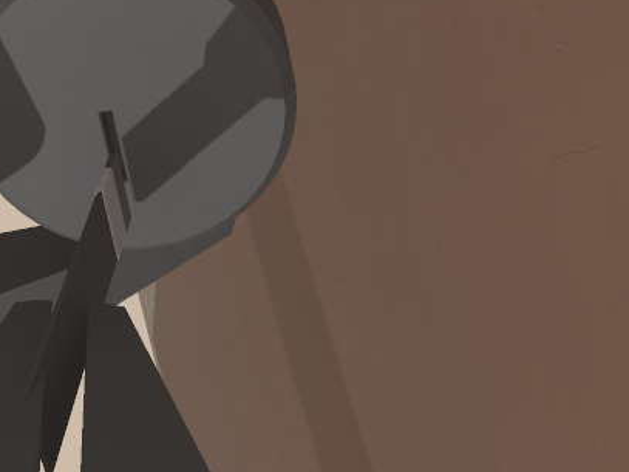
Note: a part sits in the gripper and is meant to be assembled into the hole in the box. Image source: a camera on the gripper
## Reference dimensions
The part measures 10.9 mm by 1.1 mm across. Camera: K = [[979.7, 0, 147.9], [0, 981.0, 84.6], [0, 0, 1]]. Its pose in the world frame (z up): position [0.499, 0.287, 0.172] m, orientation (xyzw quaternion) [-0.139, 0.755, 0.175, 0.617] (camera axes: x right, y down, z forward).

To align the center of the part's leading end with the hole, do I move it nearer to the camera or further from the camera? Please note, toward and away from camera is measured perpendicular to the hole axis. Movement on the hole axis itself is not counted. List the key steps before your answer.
Tip at (120, 185), hole at (114, 147)
Gap along the axis ≈ 2.2 mm
Pushed straight in, it lands at (121, 178)
Its miss has a component of 28.7 px further from the camera
Scale that way ≈ 6.02 px/mm
Offset = 28.7 / 6.02 = 4.8 mm
Answer: Nearer
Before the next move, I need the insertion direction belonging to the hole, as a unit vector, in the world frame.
[0.97, 0.00, -0.25]
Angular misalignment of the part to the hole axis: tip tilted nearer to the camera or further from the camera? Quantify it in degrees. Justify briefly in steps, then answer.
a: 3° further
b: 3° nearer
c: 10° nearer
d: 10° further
If it were straight, the part would be seen about 32° from end-on
It's seen about 35° from end-on
Its rear end leans 35 - 32 = 3° further from the camera, so its tip points nearer to the camera
Answer: b
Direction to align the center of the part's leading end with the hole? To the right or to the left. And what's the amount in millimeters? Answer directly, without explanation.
1.8 mm left
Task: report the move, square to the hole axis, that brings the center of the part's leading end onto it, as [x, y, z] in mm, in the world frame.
[0.3, -5.0, 1.0]
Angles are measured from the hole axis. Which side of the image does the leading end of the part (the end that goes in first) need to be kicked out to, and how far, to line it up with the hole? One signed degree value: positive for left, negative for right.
6°
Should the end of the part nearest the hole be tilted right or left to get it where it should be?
left
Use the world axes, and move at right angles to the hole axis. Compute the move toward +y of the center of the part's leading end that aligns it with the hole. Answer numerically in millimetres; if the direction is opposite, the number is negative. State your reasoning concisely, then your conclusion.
Move to the right ≈ -1.8 mm, along [-0.25, 0.15, -0.96]
Move further from the camera ≈ -4.8 mm, along [0.04, 0.99, 0.15]
y: -1.8 × 0.15 + -4.8 × 0.99 = -5.0 mm
Answer: -5.0
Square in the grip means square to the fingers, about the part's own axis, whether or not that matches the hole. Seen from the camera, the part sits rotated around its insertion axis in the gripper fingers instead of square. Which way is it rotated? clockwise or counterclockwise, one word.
counterclockwise
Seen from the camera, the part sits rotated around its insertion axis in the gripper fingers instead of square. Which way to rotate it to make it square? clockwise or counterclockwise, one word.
clockwise
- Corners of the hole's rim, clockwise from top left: (100, 113), (111, 111), (127, 181), (116, 182)
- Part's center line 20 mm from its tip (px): (91, 273)
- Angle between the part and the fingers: 11°
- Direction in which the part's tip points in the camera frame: [0.16, -0.45, 0.88]
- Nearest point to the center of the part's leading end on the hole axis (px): (112, 155)
